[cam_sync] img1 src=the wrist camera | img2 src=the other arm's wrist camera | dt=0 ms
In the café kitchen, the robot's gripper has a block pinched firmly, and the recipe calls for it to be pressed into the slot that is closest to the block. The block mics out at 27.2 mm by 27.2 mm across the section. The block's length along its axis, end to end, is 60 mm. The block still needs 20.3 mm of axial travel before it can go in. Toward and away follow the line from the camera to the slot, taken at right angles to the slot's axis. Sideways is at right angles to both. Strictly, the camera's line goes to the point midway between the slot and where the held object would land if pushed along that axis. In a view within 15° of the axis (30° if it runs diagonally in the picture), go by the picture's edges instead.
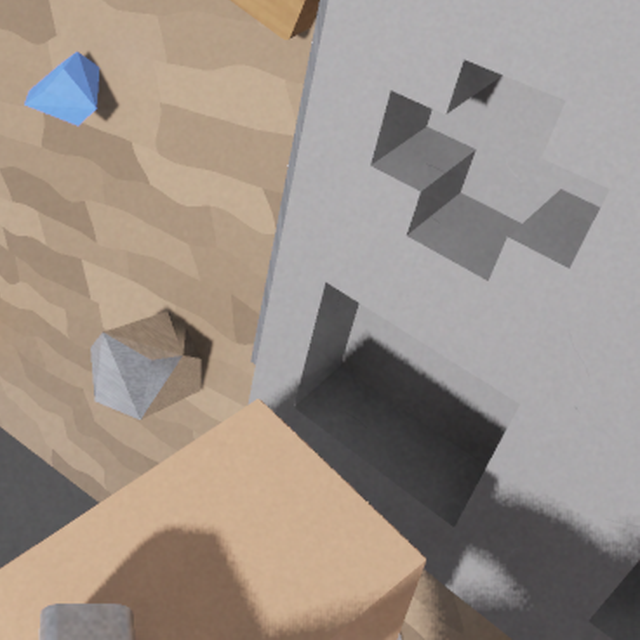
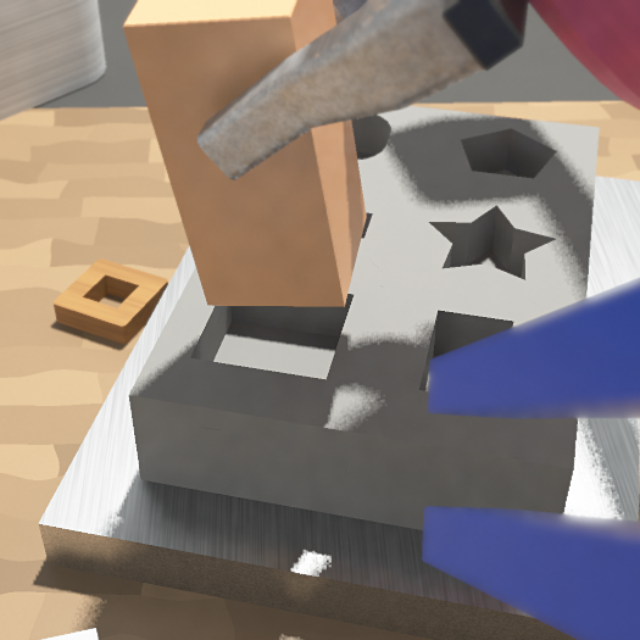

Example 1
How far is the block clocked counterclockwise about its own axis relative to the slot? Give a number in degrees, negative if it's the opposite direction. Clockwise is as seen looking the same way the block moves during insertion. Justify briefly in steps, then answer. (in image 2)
Across its tip, its midline runs from (224,261) to (356,260)
Matched to the slot, that would run from (225,259) to (355,262)
So it's rolled about 2° counterclockwise
Answer: 2
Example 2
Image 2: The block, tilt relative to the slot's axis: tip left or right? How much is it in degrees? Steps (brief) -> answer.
Tip at (289,260)
50 mm back along its center line: (237,33)
If it were straight, that would be at (286,21)
The difference has a component of 48.9 px left
At about 5.92 px/mm, that's 48.9 / 5.92 = 8.3 mm
Its back end leans asin(8.3 / 50) = 10° that way, so its tip points right
Answer: right, 10 degrees
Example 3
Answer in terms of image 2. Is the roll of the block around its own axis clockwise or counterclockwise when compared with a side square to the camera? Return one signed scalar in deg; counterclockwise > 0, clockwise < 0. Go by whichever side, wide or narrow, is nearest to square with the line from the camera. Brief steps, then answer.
Across its tip, its midline runs from (224,261) to (356,260)
Square to the camera, that would run from (223,275) to (355,245)
So it's rolled about 20° clockwise
Answer: -20
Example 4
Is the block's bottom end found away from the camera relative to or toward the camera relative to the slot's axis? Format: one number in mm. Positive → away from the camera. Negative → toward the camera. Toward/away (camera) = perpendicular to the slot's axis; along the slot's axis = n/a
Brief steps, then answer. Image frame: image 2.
Image 2: tip at (289,260), slot at (274,325)
Image 1: tip at (326,526), slot at (390,405)
Let g be the gap along the axis, d the offset away from image 2's camera, and s the offset to the right in image 2
s ≈ 3.2 mm
In image 2 it looks 12.8 mm out along the axis: 0.77 g + 0.63 d - 0.01 s = 12.8
In image 1 it looks 17.3 mm out along the axis: 0.78 g - 0.54 d - 0.31 s = 17.3
Solving: g = 20.3 mm, d = -4.5 mm
Answer: -4.5
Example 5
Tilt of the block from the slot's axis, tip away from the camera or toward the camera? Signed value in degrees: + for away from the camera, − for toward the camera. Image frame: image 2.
3
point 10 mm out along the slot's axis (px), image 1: (349,445)
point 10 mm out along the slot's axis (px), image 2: (274,288)
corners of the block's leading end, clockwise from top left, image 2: (240,219), (366,217), (344,307), (208,306)
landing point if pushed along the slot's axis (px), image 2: (290,338)
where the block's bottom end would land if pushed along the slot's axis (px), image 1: (410,439)
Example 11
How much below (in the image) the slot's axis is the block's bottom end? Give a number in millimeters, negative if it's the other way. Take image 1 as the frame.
5.1
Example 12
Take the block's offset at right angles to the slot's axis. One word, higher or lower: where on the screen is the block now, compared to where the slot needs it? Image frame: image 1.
lower
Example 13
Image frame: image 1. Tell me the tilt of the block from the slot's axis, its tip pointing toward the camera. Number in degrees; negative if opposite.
7
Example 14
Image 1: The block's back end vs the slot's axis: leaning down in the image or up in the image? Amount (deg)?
up, 7 degrees
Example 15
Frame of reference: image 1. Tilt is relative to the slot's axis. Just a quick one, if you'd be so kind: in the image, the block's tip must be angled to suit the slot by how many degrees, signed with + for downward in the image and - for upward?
-7°
